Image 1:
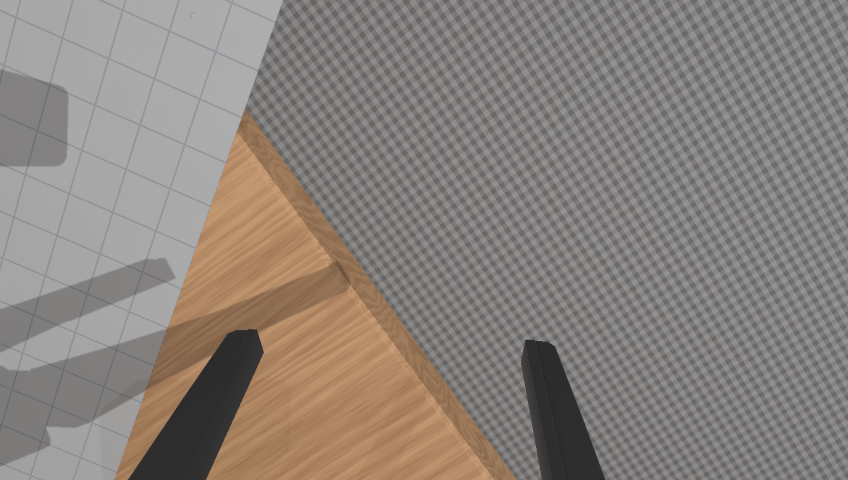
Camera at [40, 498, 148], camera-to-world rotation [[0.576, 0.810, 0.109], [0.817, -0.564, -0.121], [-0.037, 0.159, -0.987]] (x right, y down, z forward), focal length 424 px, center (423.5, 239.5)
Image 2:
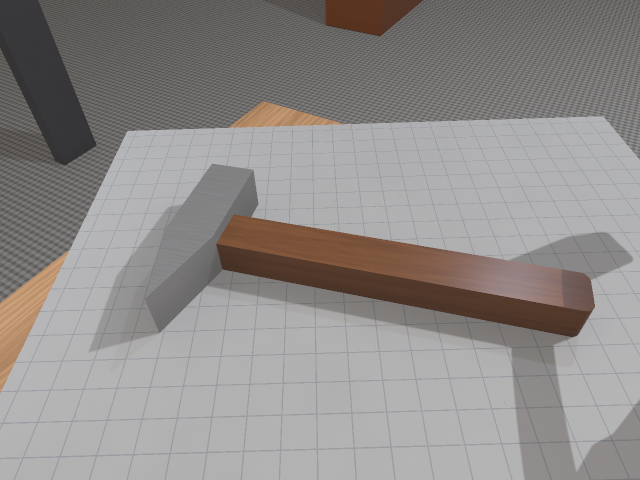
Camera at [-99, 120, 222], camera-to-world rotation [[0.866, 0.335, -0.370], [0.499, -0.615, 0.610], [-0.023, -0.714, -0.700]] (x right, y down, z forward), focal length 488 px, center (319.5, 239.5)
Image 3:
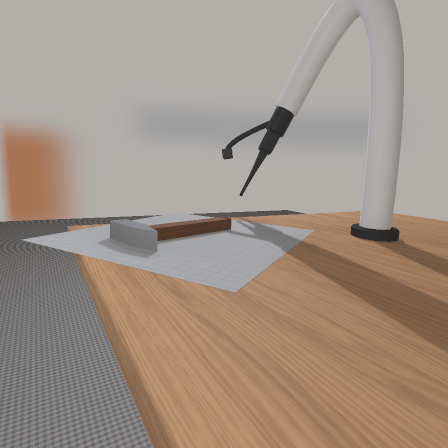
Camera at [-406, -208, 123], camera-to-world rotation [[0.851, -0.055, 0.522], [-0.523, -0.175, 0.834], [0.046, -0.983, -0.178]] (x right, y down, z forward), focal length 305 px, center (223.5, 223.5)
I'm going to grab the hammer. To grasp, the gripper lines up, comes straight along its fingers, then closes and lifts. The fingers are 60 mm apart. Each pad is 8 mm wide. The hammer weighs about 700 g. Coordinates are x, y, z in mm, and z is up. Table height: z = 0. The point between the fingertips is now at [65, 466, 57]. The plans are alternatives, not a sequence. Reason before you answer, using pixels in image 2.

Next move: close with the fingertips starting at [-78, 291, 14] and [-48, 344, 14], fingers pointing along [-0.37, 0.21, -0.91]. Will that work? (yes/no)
Open fingertips: [539, 341] and [617, 292]
Their height above the table: 14 mm
Way in: clear.
The fingers overlap it by 9 mm from their tips.
They meet a corner or a slope.
That's too steep for friction to hold.
Answer: no

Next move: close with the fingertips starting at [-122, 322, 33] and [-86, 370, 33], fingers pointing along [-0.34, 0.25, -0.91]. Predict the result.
Open fingertips: [478, 246] and [564, 215]
Their height above the table: 33 mm
Way in: clear.
Between the pads: nothing. They close 9 mm short of it.
Answer: The fingers miss it, and close on air.
